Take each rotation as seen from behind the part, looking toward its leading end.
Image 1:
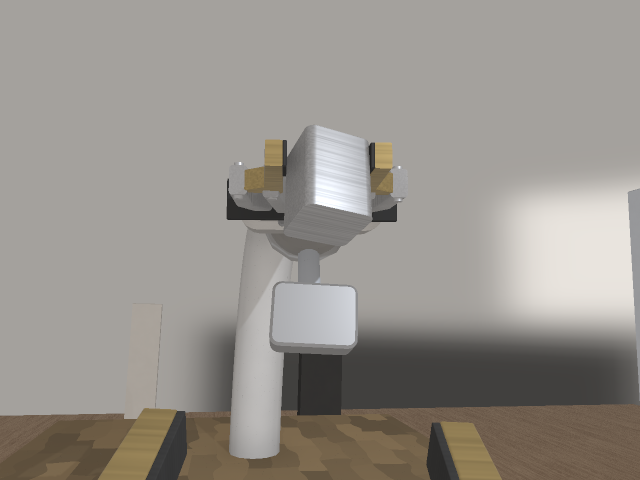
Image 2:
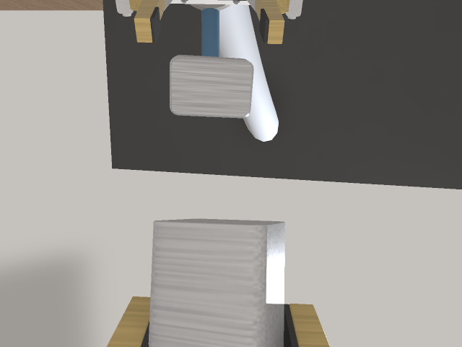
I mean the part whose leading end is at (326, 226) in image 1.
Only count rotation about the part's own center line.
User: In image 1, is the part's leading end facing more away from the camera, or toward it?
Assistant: toward
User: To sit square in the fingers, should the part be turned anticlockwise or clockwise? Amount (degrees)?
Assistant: clockwise, 19.4°
